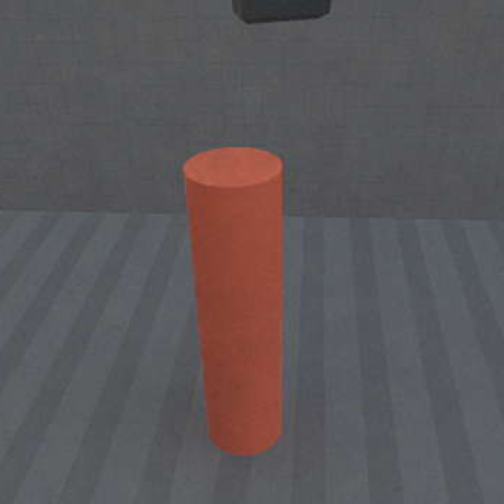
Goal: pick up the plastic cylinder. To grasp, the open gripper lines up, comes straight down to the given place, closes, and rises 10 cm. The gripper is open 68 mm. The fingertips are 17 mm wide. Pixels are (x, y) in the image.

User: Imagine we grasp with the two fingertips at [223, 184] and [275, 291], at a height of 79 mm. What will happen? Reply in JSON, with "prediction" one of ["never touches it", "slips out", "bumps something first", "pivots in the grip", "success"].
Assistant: {"prediction": "success"}
